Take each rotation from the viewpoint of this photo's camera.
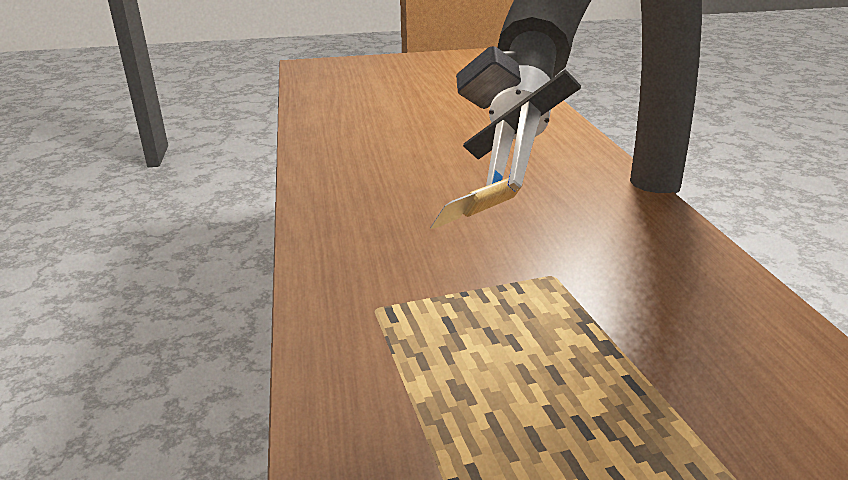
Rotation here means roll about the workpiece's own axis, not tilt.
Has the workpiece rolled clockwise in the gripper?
No
